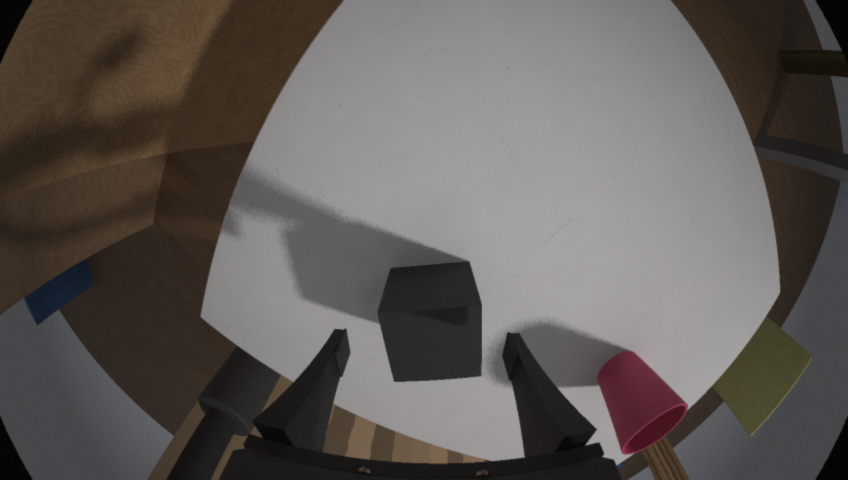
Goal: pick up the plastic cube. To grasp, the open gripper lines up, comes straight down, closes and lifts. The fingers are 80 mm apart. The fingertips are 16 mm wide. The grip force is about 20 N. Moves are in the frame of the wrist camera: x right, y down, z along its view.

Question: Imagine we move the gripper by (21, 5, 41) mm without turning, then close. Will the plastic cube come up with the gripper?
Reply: No

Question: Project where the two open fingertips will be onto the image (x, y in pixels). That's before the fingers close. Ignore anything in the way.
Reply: (397, 328) and (518, 328)

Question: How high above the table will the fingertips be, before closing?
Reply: 36 mm

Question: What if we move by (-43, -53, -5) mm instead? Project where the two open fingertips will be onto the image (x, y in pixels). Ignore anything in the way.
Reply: (266, 238) and (421, 241)

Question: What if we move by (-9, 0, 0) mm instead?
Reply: (332, 339) and (487, 345)

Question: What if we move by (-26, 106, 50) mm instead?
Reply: (343, 435) and (443, 442)

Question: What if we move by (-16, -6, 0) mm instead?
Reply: (318, 328) and (473, 335)
